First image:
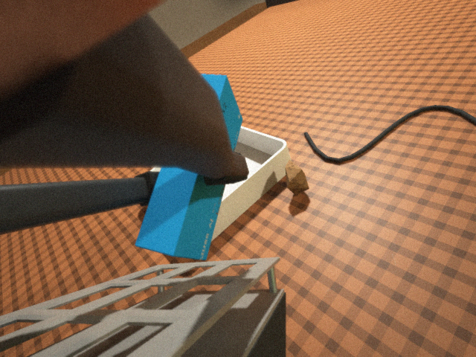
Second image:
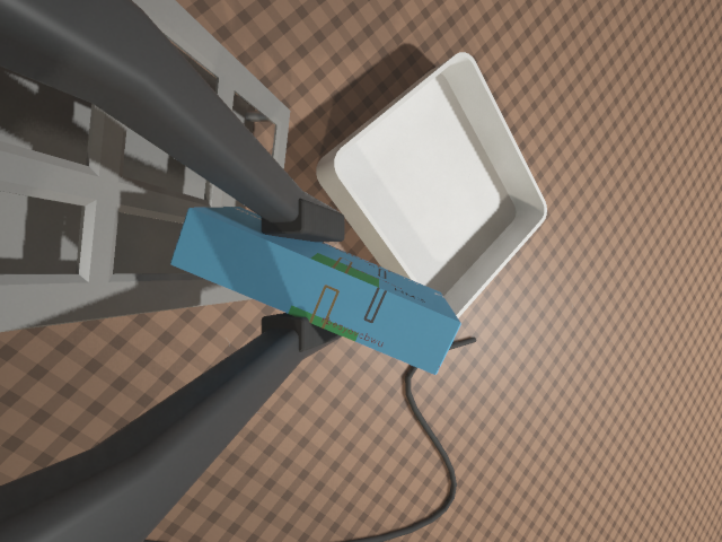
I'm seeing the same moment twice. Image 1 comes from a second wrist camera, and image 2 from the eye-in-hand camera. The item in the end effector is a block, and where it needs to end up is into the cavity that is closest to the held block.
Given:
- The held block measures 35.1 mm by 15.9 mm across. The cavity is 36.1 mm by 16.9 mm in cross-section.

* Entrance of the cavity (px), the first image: (194, 291)
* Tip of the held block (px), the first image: (174, 254)
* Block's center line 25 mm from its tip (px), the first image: (191, 196)
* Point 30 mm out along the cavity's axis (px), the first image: (187, 217)
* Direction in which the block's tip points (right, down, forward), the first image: [-0.24, 0.93, -0.28]
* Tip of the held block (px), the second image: (208, 231)
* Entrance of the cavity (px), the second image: (167, 247)
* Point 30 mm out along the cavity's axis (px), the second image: (252, 258)
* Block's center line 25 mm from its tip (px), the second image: (285, 263)
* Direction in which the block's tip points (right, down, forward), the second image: [-0.92, -0.39, -0.03]
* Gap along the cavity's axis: 15.4 mm
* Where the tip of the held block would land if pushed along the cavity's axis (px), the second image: (164, 226)
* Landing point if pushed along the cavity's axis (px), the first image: (177, 293)
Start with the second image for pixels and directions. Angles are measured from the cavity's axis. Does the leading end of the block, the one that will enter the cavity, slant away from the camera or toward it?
toward
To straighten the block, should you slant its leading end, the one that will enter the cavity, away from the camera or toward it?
away
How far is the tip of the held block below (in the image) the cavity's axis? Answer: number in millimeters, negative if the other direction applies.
-6.5
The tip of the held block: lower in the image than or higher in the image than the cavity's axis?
Higher
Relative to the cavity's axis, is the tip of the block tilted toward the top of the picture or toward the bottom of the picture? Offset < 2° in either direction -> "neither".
Up
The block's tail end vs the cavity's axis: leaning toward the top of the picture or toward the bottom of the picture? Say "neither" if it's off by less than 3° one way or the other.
Down
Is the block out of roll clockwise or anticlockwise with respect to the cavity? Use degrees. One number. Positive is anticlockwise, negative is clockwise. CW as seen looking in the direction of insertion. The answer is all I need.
6.8
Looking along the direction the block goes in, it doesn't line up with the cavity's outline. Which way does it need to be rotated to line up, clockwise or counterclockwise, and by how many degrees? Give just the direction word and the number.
clockwise 6.8
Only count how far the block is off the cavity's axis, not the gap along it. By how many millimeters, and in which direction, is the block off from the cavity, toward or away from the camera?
1.8 mm toward the camera
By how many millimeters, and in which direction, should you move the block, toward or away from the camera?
1.8 mm away from the camera
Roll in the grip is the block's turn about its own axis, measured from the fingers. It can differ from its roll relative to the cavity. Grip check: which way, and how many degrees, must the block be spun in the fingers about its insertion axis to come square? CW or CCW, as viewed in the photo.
CW 11.2°
